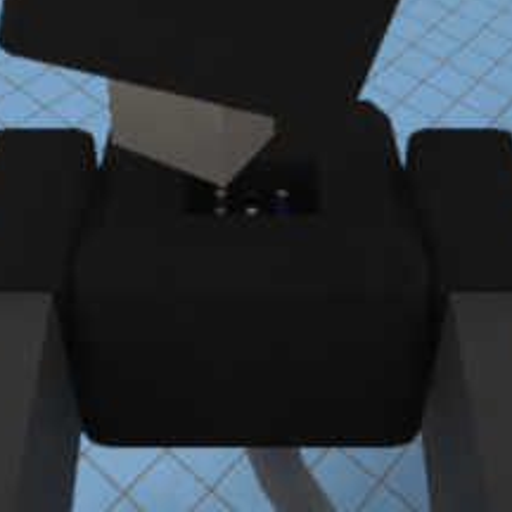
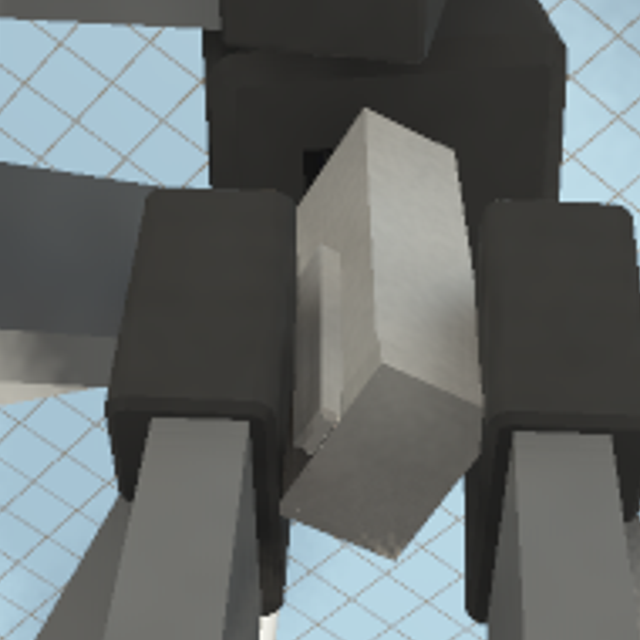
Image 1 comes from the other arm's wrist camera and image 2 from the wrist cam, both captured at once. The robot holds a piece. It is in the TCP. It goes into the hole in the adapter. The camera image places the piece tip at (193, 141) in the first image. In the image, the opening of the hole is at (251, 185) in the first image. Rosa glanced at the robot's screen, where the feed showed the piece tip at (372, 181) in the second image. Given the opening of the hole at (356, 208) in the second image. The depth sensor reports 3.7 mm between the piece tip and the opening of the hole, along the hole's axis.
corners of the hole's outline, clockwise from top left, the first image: (186, 159), (316, 159), (323, 214), (180, 214)
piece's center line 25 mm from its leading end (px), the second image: (386, 421)
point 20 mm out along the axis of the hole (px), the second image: (400, 381)
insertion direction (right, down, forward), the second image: [-0.16, -0.41, 0.90]
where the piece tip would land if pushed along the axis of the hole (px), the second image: (364, 155)
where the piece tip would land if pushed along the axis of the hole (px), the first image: (194, 181)

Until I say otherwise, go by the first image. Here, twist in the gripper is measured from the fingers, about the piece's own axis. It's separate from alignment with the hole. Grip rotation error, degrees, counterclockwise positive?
-29°

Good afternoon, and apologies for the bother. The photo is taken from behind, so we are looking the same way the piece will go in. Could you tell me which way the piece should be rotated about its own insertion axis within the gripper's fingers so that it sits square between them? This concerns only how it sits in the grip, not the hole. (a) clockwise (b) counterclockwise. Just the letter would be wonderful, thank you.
b

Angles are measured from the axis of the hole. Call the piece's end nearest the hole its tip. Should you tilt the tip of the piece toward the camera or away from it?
toward

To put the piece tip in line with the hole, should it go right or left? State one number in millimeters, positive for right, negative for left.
4.6

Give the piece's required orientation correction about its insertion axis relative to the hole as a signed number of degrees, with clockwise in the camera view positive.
-30°

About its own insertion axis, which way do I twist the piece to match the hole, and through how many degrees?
Counterclockwise, through 30 degrees.

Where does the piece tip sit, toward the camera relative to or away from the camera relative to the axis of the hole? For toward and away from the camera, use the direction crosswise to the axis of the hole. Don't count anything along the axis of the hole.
away

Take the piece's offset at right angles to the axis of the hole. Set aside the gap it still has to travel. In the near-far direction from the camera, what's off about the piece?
It's too far from the camera.

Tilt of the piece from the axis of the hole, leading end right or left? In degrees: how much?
0°

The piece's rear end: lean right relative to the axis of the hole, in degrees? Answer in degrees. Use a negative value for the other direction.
0
